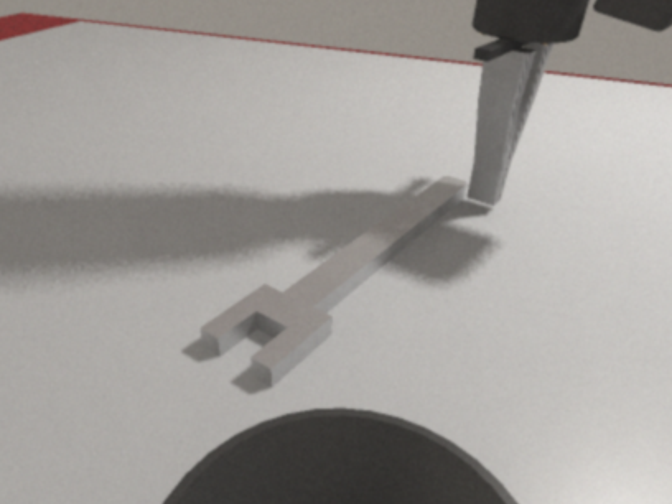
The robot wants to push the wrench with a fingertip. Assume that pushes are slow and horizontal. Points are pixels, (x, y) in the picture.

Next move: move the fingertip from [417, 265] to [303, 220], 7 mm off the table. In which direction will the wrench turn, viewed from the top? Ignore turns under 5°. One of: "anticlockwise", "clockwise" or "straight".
anticlockwise
